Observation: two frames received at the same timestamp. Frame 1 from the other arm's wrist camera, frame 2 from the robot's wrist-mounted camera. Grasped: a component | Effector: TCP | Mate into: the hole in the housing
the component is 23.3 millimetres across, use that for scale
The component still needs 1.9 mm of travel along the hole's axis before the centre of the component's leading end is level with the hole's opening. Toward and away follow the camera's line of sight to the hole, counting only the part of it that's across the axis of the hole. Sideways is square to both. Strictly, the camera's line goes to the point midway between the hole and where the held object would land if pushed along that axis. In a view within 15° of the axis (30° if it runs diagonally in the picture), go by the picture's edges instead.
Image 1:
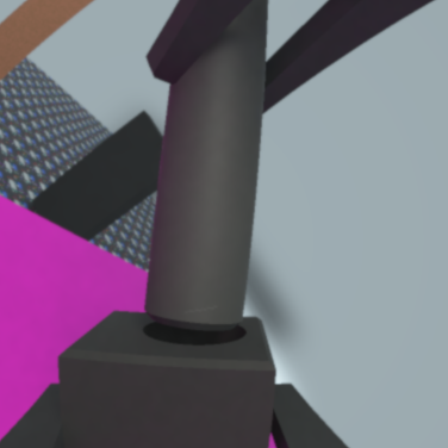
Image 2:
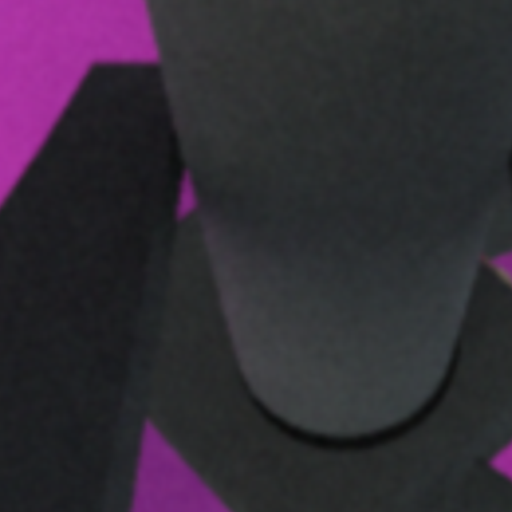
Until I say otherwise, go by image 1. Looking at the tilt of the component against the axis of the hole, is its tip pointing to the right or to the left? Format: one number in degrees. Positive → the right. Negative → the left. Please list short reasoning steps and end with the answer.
Tip at [192, 321]
50 mm back along its center line: [214, 113]
If it were straight, that would be at [196, 108]
The difference has a component of 18.4 px to the right
At about 4.22 px/mm, that's 18.4 / 4.22 = 4.4 mm
Its tail end leans asin(4.4 / 50) = 5° that way, so its tip points to the left
Answer: -5

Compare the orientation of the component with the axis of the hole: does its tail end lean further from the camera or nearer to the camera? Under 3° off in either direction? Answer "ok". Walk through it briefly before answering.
If it were straight, the component would be seen about 76° from end-on
It's seen about 81° from end-on
Its tail end leans 81 - 76 = 5° further from the camera, so its tip points nearer to the camera
Answer: further

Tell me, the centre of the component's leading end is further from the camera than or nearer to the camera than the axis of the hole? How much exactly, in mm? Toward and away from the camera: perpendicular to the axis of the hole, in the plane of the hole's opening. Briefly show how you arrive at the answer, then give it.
Image 1: tip at [192, 321], hole at [194, 330]
Image 2: tip at [343, 336], hole at [347, 345]
Let g be the gap along the axis, d the offset away from image 1's camera, and s the offset to the right in image 1
s ≈ -0.5 mm
In image 1 it looks 1.9 mm out along the axis: 0.97 g + 0.26 d = 1.9
In image 2 it looks 0.1 mm across the axis (right is positive): 0.92 d + 0.38 s = 0.1
Solving: g = 1.9 mm, d = 0.3 mm
Answer: 0.3 mm further
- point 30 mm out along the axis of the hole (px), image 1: [197, 201]
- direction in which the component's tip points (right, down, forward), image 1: [-0.11, 0.99, -0.02]
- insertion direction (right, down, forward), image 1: [-0.02, 1.00, 0.06]
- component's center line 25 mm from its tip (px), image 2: [344, 270]
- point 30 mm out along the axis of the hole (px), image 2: [309, 267]
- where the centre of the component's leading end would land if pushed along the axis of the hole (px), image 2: [345, 340]
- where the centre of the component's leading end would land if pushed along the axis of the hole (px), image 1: [192, 329]

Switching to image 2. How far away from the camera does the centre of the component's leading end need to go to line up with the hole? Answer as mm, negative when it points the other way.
-0.6

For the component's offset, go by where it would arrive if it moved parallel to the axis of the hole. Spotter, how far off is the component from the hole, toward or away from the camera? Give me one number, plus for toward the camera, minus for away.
-0.6 mm
